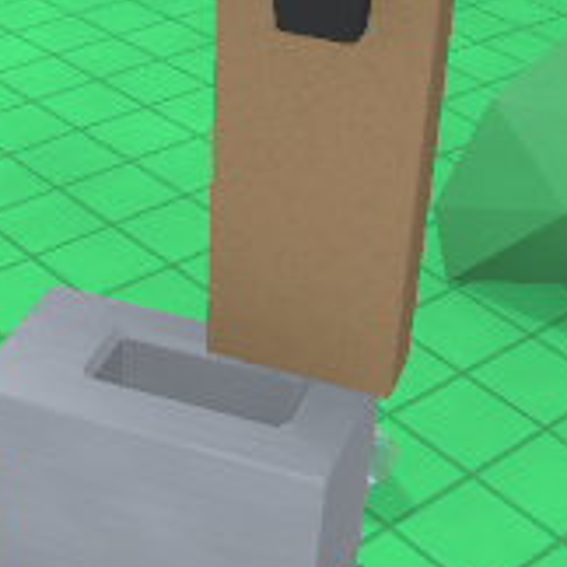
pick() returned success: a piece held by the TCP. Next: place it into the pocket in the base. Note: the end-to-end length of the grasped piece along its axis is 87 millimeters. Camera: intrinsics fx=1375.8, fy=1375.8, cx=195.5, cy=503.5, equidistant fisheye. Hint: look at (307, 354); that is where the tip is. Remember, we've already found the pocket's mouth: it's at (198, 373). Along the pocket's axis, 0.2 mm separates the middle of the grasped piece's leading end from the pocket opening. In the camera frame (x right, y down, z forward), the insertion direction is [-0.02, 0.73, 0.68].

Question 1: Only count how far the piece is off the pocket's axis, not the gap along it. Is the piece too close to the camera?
No.
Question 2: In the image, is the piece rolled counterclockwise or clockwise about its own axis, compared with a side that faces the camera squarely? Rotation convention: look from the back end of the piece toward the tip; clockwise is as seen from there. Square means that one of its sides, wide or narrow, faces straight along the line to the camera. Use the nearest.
clockwise
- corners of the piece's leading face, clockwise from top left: (230, 313), (408, 358), (389, 399), (204, 351)
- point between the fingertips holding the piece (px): (342, 9)
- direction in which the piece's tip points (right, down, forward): [-0.02, 0.73, 0.68]
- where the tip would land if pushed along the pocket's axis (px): (307, 355)
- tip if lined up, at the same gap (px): (198, 372)
